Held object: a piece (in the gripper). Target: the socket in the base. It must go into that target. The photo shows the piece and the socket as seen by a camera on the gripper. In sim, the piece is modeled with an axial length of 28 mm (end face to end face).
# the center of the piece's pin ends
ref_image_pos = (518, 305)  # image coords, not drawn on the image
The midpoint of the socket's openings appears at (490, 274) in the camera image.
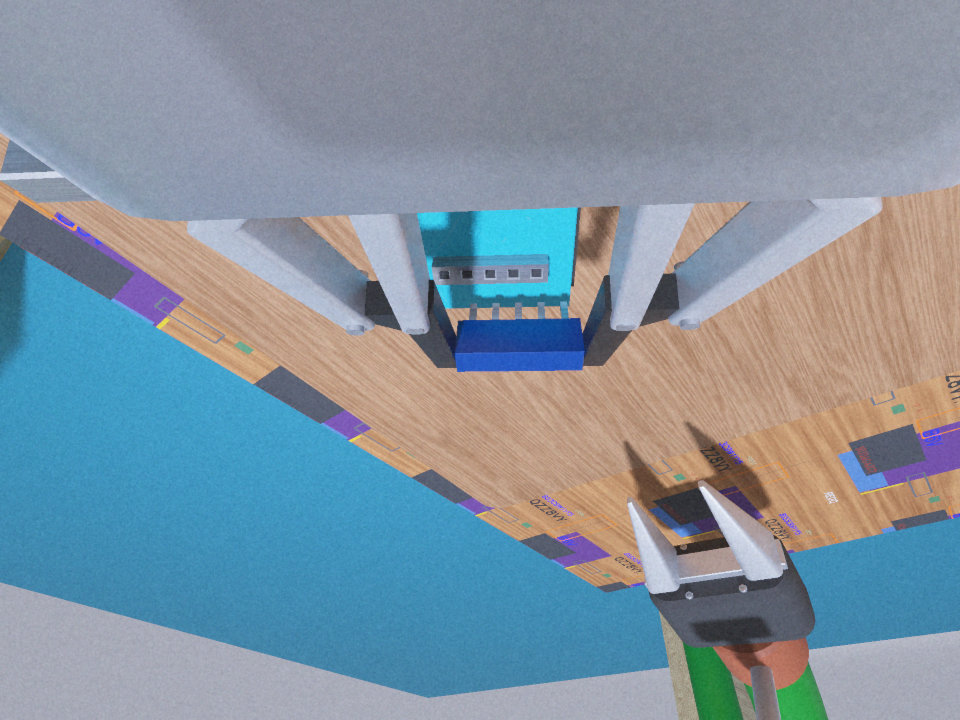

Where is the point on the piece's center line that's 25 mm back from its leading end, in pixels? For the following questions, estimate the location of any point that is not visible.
(518, 355)
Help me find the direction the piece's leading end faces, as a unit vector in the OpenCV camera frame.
[0.04, -0.73, 0.68]
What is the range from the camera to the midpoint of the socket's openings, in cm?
18.2 cm
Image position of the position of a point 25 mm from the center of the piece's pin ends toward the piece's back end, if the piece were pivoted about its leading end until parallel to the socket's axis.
(518, 355)
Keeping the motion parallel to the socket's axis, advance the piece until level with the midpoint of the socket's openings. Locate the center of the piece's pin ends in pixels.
(518, 301)
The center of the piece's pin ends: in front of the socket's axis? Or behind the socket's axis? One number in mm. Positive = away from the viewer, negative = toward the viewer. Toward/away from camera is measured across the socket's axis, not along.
11.7
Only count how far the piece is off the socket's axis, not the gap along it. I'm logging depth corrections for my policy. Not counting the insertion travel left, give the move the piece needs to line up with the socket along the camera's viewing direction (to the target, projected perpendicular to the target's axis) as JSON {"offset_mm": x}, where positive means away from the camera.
{"offset_mm": -11.7}
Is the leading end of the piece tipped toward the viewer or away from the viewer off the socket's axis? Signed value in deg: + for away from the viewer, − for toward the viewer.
0
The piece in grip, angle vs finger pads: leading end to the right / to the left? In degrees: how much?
0°
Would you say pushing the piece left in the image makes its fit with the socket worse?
No
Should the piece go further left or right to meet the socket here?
left
